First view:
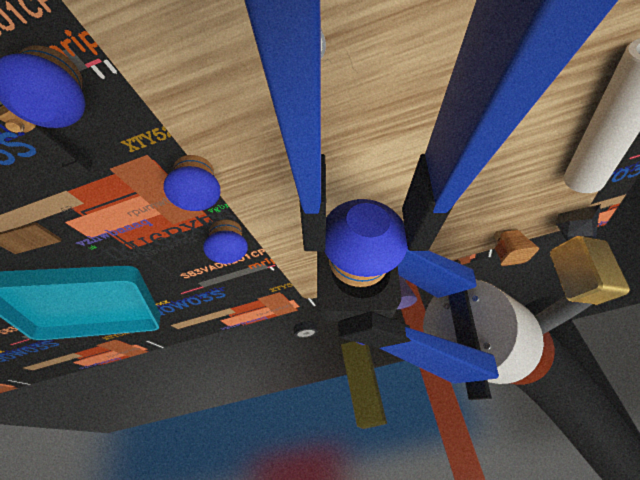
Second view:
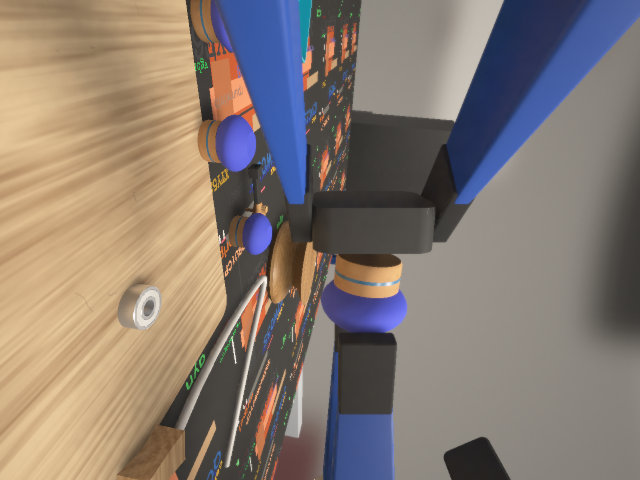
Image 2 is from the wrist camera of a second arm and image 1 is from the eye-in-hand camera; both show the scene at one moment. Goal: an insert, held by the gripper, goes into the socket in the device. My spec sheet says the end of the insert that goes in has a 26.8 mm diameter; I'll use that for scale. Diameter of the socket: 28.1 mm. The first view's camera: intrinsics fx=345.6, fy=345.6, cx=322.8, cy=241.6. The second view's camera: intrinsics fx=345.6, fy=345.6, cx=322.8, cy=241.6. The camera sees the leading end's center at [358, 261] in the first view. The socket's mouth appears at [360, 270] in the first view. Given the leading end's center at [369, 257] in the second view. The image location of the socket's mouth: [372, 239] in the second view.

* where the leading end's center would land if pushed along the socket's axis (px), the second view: [370, 238]
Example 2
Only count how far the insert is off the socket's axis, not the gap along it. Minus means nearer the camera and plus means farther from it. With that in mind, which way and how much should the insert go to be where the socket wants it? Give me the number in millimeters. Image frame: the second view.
-2 mm
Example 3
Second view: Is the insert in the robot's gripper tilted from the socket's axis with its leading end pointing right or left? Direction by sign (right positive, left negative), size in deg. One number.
5.0
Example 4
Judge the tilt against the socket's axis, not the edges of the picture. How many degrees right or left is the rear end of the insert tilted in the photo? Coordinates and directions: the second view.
5.0° left.
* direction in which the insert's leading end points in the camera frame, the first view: [-0.04, 0.58, 0.82]
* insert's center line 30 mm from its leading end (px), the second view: [360, 323]
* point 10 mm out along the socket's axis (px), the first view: [363, 260]
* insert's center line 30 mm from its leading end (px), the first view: [368, 220]
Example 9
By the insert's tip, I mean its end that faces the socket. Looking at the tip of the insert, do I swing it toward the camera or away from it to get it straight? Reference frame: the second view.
Toward
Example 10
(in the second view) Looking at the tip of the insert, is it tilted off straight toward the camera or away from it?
Away
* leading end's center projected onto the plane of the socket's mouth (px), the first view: [356, 269]
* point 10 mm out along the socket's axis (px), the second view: [371, 263]
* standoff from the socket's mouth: 8 mm
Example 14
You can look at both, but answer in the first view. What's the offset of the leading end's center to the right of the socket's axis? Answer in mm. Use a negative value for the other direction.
-2
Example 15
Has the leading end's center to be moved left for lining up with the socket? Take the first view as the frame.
no
